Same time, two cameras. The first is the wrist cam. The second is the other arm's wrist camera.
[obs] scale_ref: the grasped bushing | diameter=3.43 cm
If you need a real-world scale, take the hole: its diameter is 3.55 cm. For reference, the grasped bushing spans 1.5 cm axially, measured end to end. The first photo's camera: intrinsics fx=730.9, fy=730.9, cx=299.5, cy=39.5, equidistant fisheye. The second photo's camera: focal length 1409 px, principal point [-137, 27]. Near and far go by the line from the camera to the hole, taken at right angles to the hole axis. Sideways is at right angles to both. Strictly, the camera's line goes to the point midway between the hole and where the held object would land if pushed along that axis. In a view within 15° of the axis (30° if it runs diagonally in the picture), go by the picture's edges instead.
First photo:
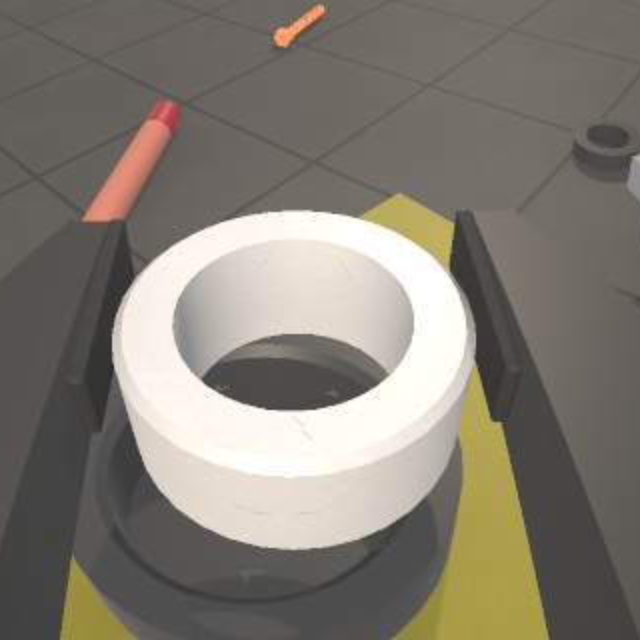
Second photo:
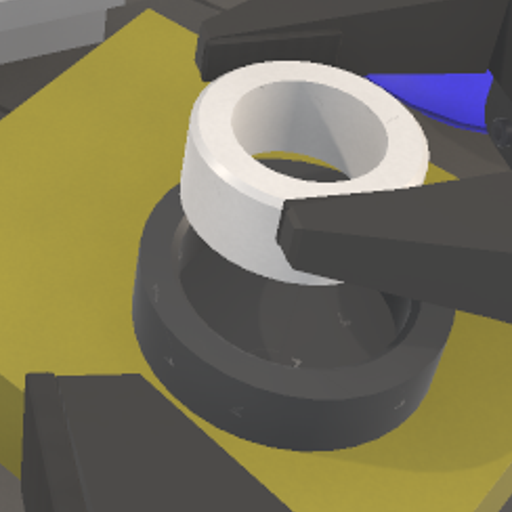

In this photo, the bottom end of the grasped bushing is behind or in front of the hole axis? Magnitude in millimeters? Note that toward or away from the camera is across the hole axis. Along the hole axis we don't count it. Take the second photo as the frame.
4.8 mm behind
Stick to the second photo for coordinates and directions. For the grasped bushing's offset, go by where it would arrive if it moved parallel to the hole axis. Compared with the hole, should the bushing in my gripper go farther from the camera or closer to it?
It should go closer to the camera.
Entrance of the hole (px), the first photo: [254, 459]
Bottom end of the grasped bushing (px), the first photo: [295, 408]
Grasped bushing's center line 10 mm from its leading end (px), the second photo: [303, 153]
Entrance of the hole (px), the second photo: [294, 269]
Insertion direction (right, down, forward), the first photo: [0.06, 0.91, 0.40]
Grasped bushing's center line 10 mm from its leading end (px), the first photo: [294, 349]
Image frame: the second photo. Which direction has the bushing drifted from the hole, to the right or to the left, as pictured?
It has drifted to the left.
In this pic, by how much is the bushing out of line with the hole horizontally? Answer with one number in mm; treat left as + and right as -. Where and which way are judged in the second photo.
+2.6 mm
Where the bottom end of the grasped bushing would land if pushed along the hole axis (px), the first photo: [301, 457]
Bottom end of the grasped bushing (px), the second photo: [292, 201]
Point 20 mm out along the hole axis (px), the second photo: [316, 181]
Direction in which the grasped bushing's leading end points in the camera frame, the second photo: [0.02, 0.79, 0.61]
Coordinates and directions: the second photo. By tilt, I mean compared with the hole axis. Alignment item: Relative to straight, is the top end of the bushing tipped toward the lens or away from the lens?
The top end is tipped 3° away from the lens.
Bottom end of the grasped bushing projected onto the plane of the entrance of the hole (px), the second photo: [282, 242]
